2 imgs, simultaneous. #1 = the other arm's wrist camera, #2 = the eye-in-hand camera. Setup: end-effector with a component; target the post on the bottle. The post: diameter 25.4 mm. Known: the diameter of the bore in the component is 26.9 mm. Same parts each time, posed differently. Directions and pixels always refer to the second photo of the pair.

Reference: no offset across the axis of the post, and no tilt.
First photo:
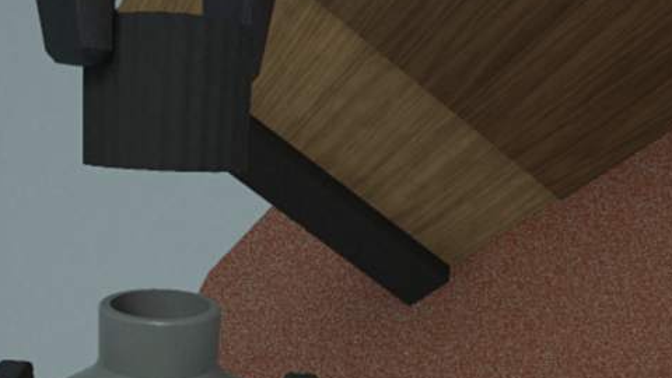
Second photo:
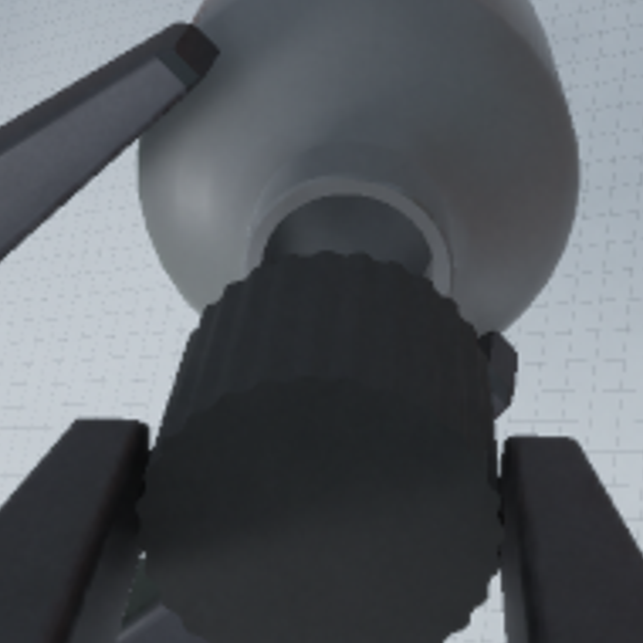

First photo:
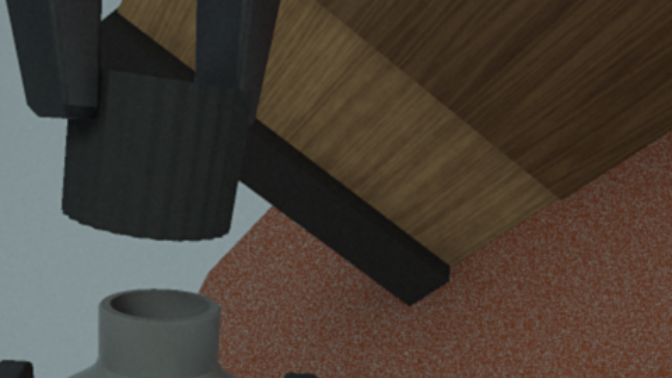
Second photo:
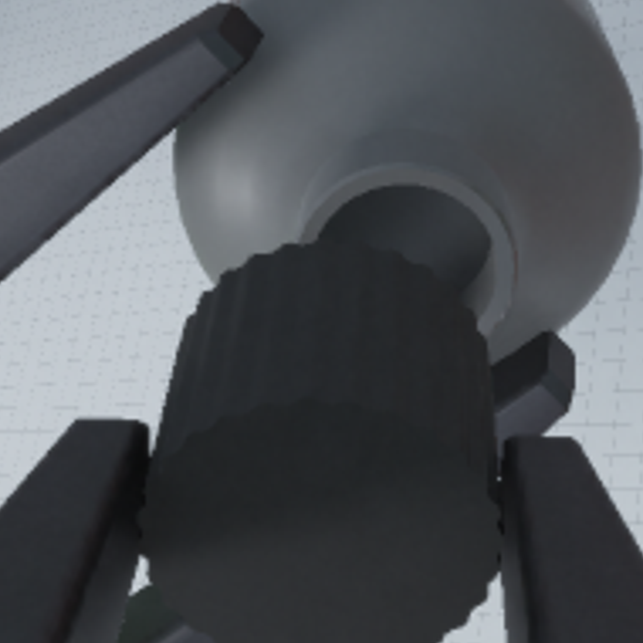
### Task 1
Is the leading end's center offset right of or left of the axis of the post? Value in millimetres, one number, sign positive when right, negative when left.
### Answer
-6.7
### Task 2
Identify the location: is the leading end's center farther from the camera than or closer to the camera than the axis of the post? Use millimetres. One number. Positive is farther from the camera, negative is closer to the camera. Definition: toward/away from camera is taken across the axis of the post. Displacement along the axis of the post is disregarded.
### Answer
3.1
